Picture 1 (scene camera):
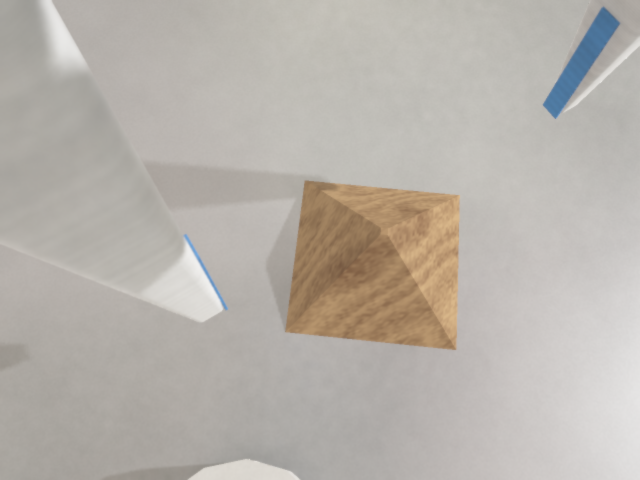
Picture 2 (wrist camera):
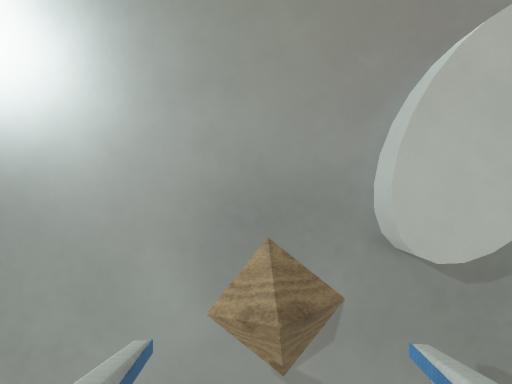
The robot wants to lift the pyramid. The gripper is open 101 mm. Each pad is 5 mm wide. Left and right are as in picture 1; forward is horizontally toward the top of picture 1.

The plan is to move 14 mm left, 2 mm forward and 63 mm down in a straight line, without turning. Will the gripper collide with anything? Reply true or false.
true
